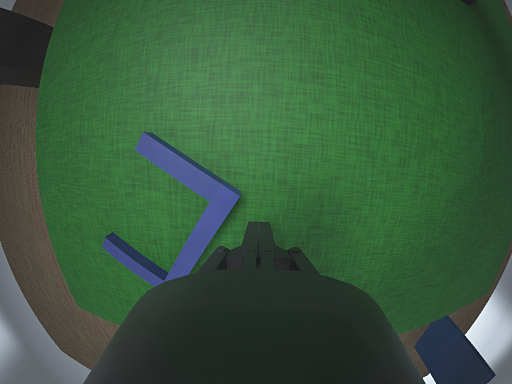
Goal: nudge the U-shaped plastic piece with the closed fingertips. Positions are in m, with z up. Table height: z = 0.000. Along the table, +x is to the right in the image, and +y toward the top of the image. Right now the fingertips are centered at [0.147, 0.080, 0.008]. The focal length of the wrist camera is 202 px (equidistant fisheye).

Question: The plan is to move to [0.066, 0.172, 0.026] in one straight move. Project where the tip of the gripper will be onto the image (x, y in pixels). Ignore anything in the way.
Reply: [141, 110]

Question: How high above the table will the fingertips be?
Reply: 0.026 m

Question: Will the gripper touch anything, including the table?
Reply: Yes.
